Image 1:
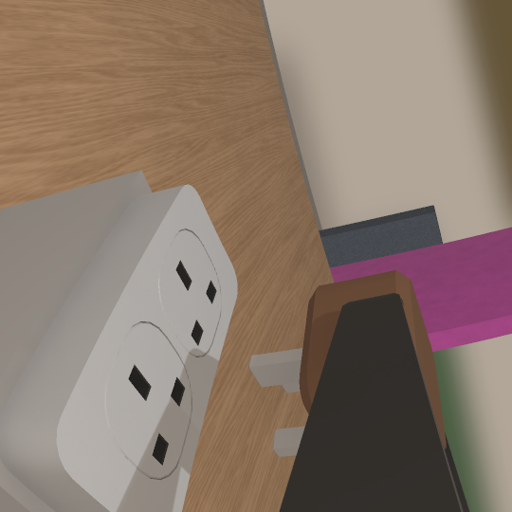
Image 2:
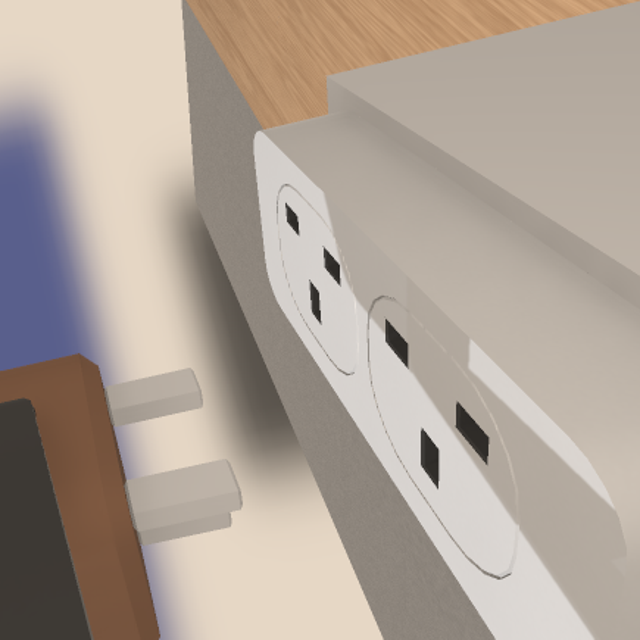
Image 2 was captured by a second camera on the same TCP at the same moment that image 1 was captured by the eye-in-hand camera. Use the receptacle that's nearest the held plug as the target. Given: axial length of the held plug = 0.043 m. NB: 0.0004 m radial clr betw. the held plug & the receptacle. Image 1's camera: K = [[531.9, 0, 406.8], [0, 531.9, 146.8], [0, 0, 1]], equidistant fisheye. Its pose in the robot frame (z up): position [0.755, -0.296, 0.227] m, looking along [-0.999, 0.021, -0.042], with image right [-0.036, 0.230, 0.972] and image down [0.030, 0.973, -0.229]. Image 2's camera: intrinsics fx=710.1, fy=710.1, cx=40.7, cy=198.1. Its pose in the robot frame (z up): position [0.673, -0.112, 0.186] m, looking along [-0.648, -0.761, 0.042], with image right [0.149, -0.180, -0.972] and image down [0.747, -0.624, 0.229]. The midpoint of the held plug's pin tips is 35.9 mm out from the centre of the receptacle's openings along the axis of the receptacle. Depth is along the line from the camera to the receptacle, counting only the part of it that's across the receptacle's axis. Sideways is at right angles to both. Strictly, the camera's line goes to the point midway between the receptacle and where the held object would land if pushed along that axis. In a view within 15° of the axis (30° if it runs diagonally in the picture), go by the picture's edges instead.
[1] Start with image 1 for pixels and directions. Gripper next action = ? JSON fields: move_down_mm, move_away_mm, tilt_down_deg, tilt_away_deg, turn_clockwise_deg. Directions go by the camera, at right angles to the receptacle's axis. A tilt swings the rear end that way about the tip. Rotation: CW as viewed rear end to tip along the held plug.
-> {"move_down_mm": 0.0, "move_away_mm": 0.0, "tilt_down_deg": 0, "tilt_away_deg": 0, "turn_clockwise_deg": 0}
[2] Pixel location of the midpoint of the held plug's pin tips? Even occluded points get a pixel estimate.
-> (266, 389)
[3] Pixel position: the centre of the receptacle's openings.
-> (153, 399)
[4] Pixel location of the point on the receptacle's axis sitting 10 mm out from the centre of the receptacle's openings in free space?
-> (182, 397)
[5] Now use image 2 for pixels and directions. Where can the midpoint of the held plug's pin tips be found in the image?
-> (222, 471)
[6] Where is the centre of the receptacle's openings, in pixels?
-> (430, 426)
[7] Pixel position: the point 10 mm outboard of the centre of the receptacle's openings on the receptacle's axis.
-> (371, 439)
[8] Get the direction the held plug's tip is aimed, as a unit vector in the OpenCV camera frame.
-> [0.97, -0.23, -0.04]
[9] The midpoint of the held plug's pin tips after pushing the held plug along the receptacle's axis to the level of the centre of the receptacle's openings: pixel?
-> (430, 426)
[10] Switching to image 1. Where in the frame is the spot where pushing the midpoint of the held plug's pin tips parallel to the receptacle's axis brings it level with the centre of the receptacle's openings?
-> (153, 399)
